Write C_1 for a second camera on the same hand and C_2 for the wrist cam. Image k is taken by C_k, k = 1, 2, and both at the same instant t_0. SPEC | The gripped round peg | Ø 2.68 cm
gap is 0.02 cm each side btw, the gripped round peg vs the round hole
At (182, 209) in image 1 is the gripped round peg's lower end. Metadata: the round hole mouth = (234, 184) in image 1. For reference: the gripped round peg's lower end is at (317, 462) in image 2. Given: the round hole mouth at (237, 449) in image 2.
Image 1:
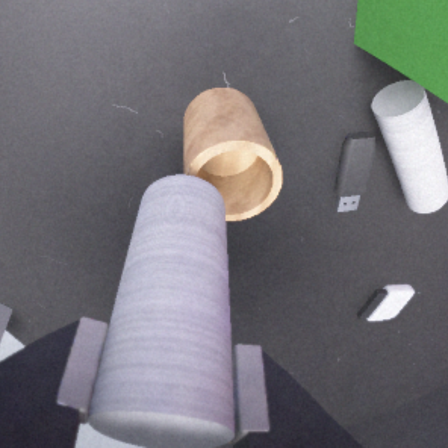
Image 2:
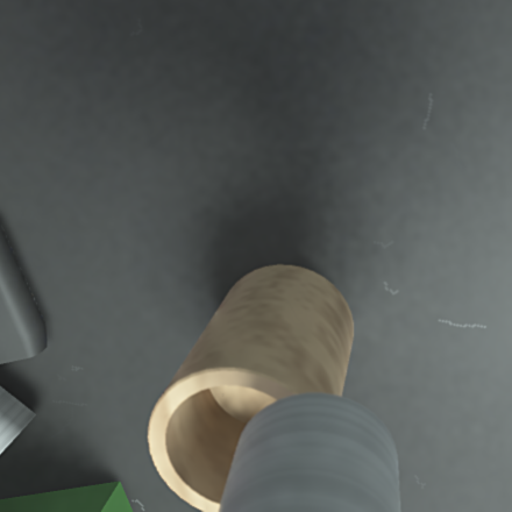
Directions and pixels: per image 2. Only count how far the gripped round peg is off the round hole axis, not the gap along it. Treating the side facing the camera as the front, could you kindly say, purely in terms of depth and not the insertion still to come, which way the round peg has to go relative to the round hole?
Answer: Toward the back
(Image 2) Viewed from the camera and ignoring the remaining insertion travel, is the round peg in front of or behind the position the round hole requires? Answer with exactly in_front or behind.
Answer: in_front
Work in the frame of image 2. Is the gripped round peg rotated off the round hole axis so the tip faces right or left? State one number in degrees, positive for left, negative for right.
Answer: 4
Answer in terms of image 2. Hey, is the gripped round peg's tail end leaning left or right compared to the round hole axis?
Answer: Right
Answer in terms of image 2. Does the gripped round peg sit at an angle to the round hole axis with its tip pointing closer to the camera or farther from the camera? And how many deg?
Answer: 1° farther
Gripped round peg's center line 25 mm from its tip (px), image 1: (176, 266)
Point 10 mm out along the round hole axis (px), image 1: (238, 202)
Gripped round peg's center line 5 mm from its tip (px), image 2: (314, 482)
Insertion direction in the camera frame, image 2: [0.08, -0.33, 0.94]
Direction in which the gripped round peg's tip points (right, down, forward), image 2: [0.01, -0.33, 0.94]
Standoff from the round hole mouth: 10 mm
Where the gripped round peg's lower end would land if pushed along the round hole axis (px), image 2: (325, 426)
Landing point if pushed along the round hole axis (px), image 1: (182, 190)
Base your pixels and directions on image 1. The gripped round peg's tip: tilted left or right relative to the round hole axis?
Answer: Right
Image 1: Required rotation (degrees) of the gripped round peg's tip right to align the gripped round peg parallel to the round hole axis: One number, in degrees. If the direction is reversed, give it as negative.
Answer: -4
